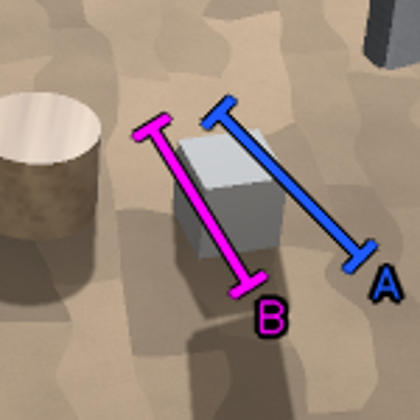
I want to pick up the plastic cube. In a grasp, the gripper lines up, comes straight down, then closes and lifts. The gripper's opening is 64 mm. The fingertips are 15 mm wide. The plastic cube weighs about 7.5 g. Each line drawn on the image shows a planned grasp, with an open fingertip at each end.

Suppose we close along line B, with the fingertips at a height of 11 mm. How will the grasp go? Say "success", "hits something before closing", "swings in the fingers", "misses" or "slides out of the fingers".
success
